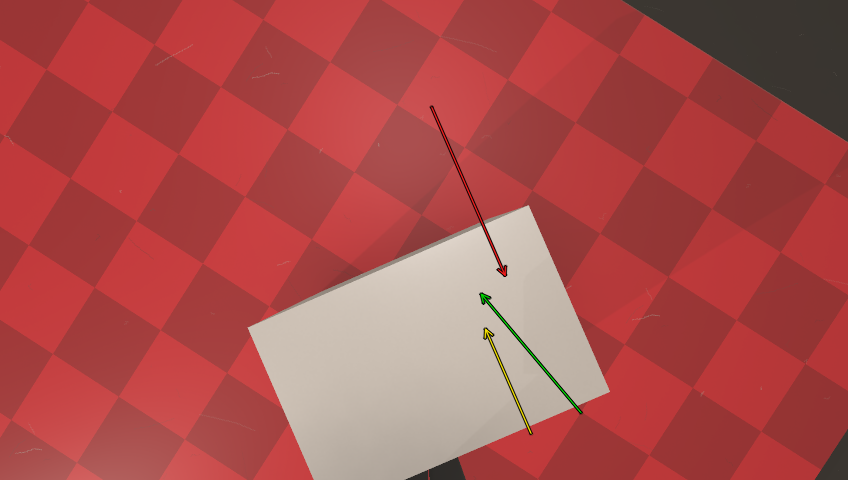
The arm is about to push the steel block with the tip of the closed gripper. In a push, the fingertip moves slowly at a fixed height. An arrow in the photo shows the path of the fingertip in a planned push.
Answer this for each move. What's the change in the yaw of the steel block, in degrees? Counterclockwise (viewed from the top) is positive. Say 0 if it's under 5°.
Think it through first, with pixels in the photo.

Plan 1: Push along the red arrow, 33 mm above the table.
Center of mass: (428, 329)
Path: (431, 107) to (505, 275)
Looking along the push, its line passes 32 mm left of the center of mass.
Pushing on the left turns it clockwise.
Answer: -22
